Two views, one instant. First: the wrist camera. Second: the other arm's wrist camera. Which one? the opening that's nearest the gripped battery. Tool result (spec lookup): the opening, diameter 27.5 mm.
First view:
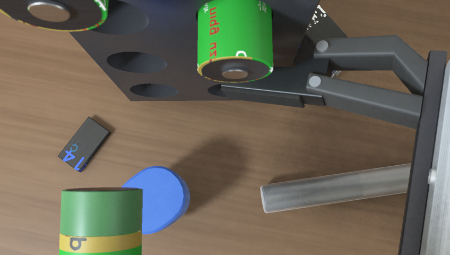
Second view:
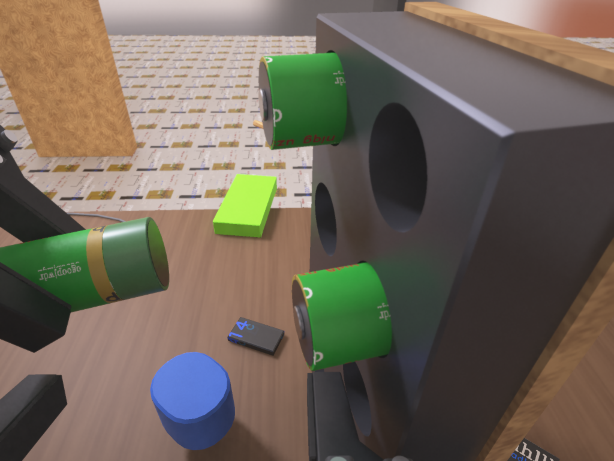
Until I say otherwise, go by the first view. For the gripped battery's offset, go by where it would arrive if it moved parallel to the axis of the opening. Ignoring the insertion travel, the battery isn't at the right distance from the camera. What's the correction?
Bring it closer to the camera.
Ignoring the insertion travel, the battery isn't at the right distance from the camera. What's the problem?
It's too far from the camera.
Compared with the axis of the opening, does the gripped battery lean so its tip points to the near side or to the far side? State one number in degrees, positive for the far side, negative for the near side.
-5
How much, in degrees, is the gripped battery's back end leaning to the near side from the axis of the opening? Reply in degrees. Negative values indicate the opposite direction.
-5
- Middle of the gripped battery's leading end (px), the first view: [103, 188]
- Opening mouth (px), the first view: [109, 18]
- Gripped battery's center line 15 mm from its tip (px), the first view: [102, 234]
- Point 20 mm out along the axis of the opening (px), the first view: [106, 71]
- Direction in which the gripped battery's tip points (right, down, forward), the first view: [0.00, -0.99, 0.11]
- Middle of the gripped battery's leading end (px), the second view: [159, 253]
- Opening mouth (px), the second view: [324, 219]
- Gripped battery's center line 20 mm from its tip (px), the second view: [98, 266]
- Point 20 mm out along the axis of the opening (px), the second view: [271, 227]
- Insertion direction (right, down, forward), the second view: [0.97, -0.14, 0.21]
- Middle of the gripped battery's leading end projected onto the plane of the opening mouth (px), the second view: [324, 228]
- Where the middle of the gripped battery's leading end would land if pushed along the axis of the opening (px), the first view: [112, 23]
